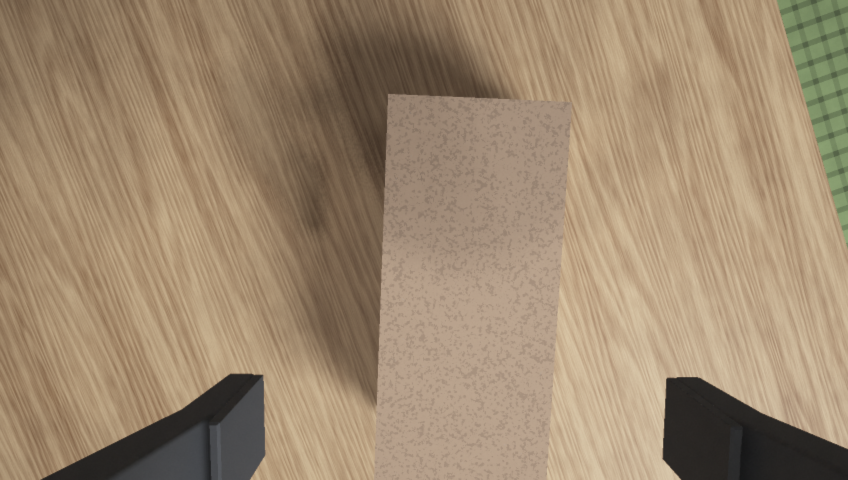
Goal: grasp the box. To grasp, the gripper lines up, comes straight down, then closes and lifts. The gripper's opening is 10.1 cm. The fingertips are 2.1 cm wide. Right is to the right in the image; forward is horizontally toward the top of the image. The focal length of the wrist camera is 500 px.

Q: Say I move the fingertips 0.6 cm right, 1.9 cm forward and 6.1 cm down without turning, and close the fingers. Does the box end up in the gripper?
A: No.
